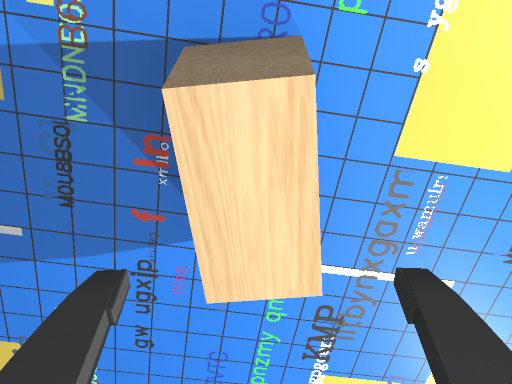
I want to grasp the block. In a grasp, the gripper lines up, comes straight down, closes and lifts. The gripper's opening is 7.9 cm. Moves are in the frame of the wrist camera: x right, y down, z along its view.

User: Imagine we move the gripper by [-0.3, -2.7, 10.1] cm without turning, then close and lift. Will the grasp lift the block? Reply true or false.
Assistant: true

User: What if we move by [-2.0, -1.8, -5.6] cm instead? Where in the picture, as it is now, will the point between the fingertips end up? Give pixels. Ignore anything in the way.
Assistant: [151, 229]

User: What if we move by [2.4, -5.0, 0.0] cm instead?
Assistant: [341, 107]
